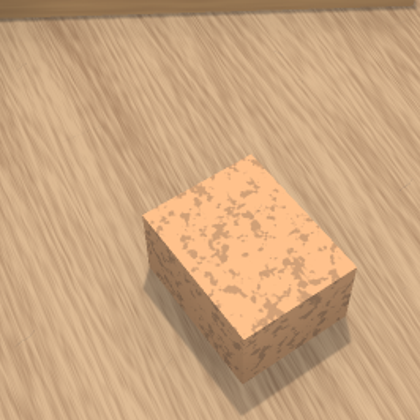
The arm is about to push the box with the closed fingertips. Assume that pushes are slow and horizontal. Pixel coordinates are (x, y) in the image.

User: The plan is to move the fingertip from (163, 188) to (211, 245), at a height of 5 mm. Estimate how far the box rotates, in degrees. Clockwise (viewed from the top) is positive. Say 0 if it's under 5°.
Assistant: 0
